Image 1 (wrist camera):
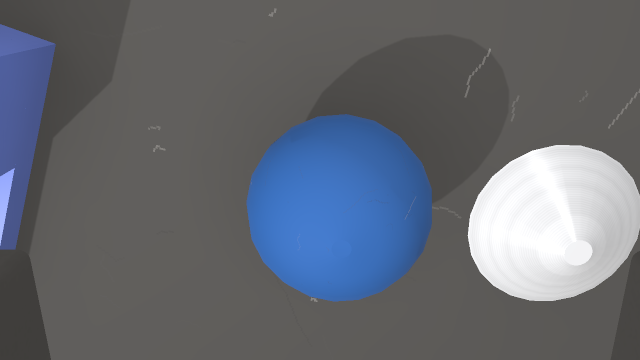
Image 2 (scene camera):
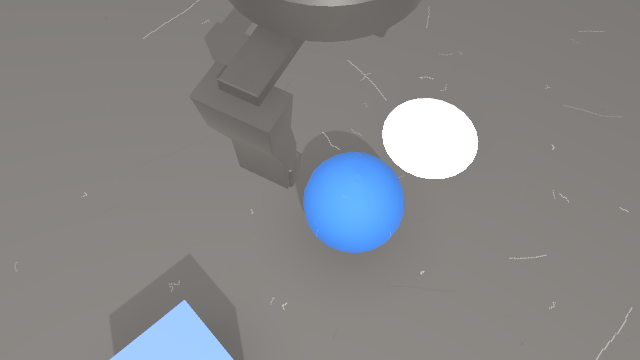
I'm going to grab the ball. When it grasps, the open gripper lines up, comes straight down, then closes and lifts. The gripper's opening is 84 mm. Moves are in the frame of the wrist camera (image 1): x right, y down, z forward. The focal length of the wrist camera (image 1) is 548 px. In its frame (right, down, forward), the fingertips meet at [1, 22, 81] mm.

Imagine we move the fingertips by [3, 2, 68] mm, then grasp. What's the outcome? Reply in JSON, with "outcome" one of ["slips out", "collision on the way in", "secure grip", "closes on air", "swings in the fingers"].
{"outcome": "closes on air"}

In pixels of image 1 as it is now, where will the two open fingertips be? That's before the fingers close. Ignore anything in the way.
[182, 269] and [491, 269]

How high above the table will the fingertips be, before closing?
73 mm
